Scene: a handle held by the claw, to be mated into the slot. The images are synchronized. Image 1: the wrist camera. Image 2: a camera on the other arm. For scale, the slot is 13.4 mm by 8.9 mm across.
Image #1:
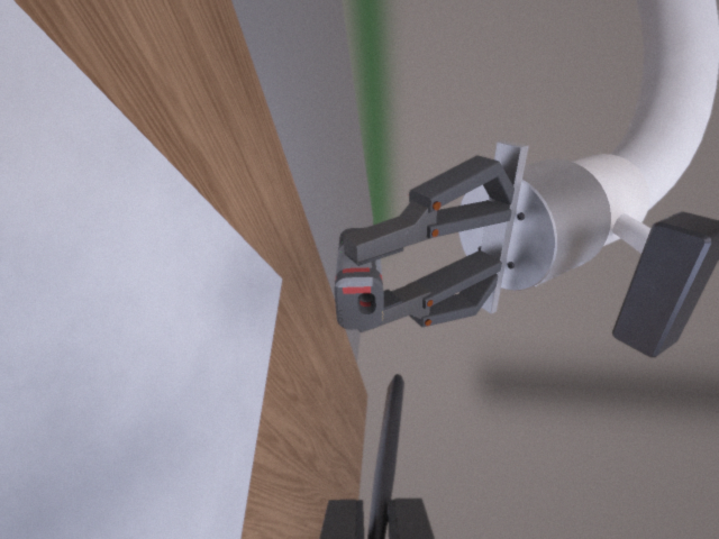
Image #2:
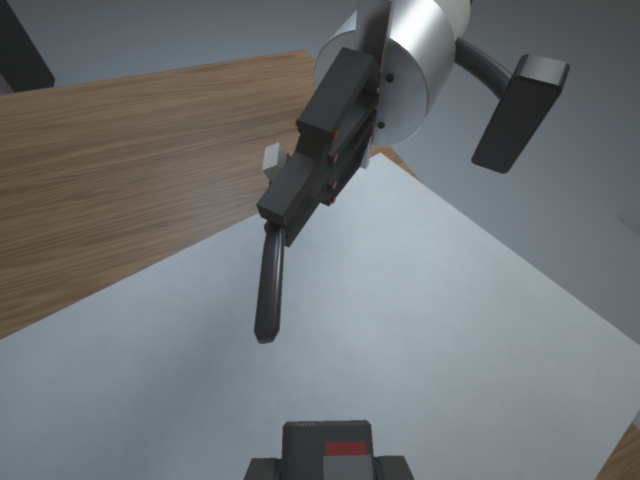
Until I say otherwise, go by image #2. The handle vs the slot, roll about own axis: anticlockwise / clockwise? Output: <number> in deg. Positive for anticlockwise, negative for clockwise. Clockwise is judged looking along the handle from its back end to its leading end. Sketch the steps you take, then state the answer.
Across its leading end, its midline runs from (258, 342) to (273, 339)
Matched to the slot, that would run from (257, 341) to (274, 341)
So it's rolled about 22° clockwise
So: -22

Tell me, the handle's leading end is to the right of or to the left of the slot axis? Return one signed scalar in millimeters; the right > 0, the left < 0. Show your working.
Leading end at (265, 341), slot at (331, 420)
Gap along the axis ≈ 25.9 mm
Pushed straight in, it lands at (260, 421)
Its miss has a component of 70.3 px to the left
Scale that way ≈ 2.89 px/mm
Offset = 70.3 / 2.89 = 24.3 mm
So: -24.3

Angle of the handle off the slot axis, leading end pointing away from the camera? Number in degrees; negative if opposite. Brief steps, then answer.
Leading end at (265, 341)
50 mm back along its center line: (274, 238)
If it were straight, that would be at (273, 226)
The difference has a component of 10.5 px further from the camera
At about 1.12 px/mm, that's 10.5 / 1.12 = 9.4 mm
Its back end leans asin(9.4 / 50) = 11° that way, so its leading end points nearer to the camera
So: -11

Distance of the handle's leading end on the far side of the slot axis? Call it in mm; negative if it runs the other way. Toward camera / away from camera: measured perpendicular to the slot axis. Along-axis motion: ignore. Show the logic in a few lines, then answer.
Image #2: leading end at (265, 341), slot at (331, 420)
Image #1: leading end at (396, 378), slot at (366, 303)
Let g be the gap along the axis, d the offset away from image #2's camera, and s the offset to the right in image #2
s ≈ -24.4 mm
In image #2 it looks 25.9 mm out along the axis: 1.0 g = 25.9
In image #1 it looks 12.7 mm across the axis (right is positive): -1.0 d - 0.08 s = 12.7
Solving: g = 25.9 mm, d = -10.7 mm
So: -10.7

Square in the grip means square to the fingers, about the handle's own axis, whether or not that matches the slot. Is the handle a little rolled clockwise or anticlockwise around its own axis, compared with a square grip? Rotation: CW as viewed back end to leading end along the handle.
clockwise

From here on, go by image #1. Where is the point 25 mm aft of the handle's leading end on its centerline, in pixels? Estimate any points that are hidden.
(390, 427)

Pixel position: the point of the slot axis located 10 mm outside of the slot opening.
(367, 316)

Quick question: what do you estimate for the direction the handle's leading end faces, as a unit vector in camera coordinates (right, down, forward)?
[0.19, -0.53, 0.83]

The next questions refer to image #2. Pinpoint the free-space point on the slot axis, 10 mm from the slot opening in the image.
(330, 390)

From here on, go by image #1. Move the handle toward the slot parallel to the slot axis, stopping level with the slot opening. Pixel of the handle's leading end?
(392, 339)
